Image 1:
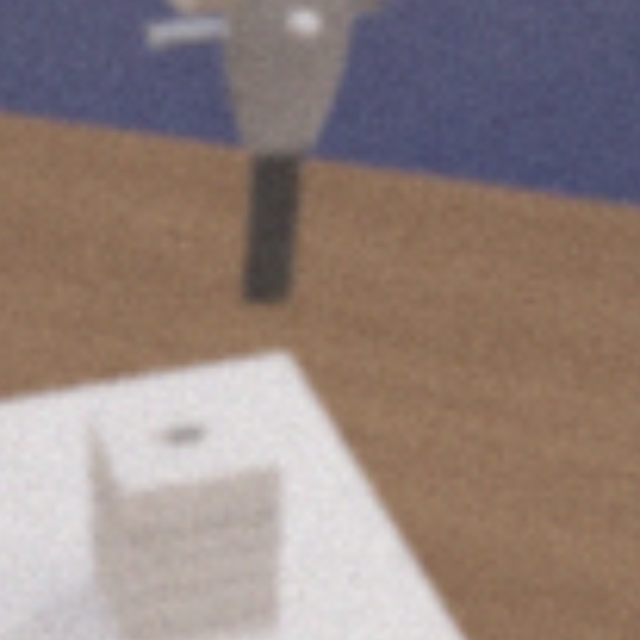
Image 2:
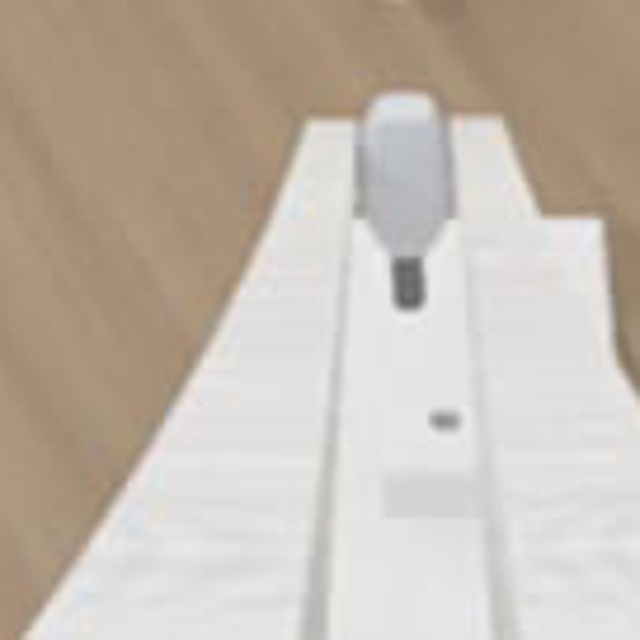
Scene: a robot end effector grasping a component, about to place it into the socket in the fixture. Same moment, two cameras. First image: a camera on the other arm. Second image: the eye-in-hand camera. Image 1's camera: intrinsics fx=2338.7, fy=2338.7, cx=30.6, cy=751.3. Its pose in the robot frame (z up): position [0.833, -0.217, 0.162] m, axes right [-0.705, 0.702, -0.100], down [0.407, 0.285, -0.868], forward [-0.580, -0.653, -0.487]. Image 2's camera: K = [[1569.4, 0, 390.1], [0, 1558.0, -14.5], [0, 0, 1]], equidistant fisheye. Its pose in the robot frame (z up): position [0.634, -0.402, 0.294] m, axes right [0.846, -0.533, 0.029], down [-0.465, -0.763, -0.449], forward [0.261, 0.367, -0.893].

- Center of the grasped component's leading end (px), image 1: (267, 296)
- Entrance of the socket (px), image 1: (182, 435)
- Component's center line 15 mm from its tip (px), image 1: (277, 151)
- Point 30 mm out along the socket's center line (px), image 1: (180, 171)
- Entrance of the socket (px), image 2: (446, 419)
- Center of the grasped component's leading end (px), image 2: (408, 302)
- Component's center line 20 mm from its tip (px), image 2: (406, 228)
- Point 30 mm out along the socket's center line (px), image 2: (460, 327)
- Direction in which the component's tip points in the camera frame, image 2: [0.02, 0.63, 0.77]
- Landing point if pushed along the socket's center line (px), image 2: (403, 365)
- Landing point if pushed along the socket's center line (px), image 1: (263, 471)

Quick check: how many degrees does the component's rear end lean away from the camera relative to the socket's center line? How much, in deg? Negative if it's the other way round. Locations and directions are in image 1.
+1

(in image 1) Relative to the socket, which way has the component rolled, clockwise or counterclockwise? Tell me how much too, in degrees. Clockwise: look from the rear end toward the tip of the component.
Unclear from this view: somewhere between 28° clockwise and 7° counterclockwise. I'd look again from closer, or from another side.

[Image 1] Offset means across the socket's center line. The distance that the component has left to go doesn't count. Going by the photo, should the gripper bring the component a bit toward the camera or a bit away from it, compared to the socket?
A bit away from the camera, 6.5 mm.

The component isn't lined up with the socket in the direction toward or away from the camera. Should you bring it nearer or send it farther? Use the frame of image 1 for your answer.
Farther

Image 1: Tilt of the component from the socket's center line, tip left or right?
Left

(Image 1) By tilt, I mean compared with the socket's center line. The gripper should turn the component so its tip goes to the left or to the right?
So the tip goes to the right.

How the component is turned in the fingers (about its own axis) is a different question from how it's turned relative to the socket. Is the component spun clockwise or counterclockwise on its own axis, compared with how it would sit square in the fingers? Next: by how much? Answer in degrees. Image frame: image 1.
Unclear from this view: somewhere between 7° clockwise and 29° counterclockwise. A closer look or another angle would help.
